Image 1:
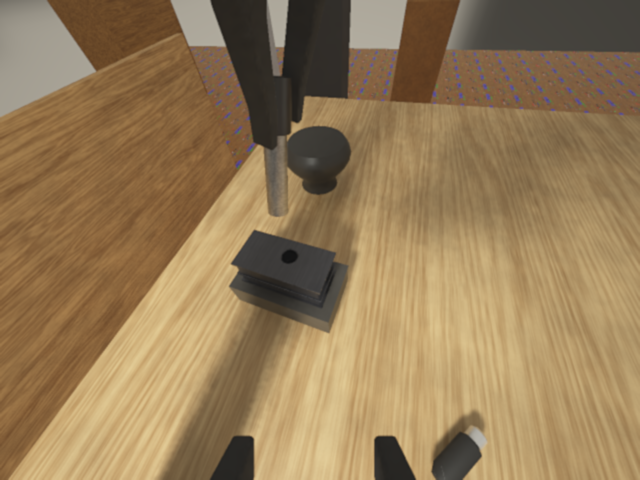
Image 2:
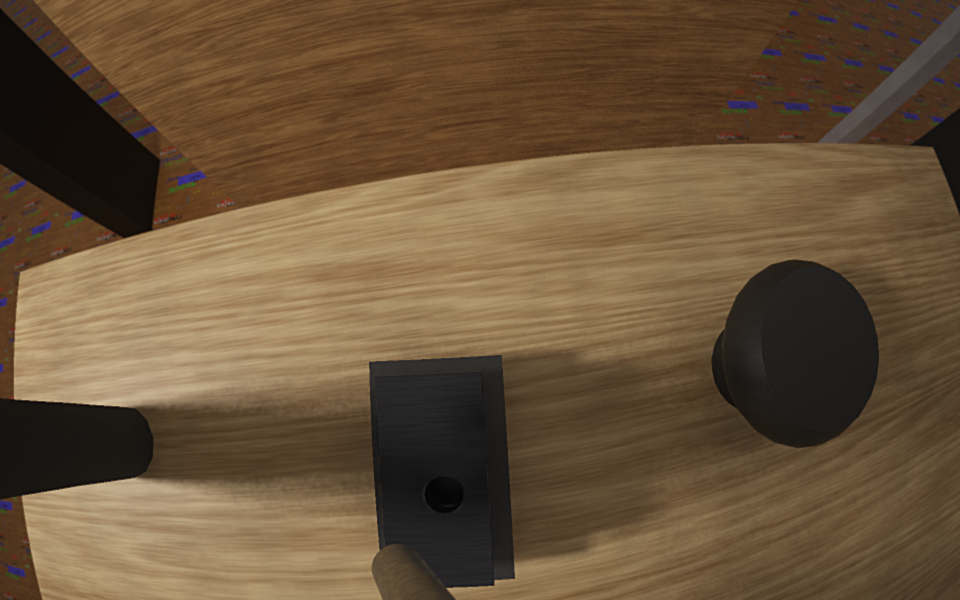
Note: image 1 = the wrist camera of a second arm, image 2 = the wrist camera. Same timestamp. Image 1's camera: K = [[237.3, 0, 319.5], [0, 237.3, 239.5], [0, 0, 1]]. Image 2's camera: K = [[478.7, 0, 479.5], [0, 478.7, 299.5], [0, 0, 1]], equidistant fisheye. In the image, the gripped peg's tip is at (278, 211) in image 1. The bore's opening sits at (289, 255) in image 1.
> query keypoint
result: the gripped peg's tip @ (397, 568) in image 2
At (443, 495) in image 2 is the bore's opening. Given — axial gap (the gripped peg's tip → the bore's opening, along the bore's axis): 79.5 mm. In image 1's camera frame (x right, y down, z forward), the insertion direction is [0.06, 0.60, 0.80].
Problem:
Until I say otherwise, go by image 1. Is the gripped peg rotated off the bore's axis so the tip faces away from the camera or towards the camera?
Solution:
Towards
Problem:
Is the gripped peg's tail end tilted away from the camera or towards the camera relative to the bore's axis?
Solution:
Away
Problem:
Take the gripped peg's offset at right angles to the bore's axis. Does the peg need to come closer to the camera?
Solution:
No.
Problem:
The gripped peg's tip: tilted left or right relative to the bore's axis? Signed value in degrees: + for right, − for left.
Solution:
-11.9
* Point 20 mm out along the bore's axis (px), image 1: (286, 245)
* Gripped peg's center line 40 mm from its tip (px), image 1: (275, 159)
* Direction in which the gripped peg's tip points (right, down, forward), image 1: [-0.06, 0.81, 0.58]
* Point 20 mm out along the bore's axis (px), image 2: (440, 503)
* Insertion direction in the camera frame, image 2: [0.00, 0.23, 0.97]
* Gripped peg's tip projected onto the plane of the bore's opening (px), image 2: (426, 514)
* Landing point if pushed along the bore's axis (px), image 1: (293, 264)
